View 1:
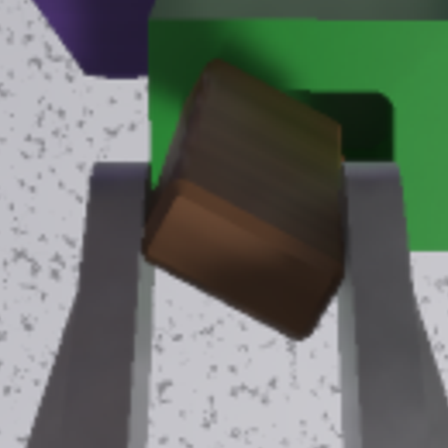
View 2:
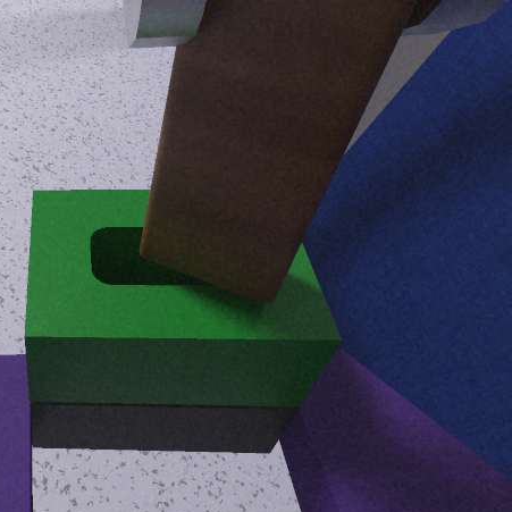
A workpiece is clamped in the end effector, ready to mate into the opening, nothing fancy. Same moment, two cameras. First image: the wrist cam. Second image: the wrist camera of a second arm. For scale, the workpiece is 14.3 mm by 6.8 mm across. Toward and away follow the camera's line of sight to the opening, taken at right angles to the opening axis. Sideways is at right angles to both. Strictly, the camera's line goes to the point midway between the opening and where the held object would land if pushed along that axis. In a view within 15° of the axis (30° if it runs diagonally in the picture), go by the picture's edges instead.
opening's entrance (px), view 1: (307, 136)
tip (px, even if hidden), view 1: (262, 118)
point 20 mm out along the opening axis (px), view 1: (309, 202)
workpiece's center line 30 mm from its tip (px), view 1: (246, 221)
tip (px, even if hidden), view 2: (209, 265)
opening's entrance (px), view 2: (166, 254)
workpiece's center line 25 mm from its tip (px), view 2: (284, 31)
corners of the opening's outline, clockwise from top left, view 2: (89, 227), (234, 226), (252, 285), (92, 284)
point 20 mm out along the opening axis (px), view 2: (200, 85)
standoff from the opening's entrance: 0.2 mm
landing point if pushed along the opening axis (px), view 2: (209, 266)
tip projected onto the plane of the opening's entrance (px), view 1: (262, 118)
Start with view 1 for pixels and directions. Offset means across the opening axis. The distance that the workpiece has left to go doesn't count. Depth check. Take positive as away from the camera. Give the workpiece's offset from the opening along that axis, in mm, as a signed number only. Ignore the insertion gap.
-1.7
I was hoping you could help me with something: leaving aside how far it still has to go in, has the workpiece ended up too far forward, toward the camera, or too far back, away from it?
forward
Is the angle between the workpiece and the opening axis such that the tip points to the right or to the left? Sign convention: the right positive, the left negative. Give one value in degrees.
1
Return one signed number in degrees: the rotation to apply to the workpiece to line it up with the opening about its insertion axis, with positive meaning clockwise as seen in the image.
-28
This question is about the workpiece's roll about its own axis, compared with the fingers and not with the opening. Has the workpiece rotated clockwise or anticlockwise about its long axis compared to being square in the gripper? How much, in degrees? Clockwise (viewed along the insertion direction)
clockwise, 28 degrees
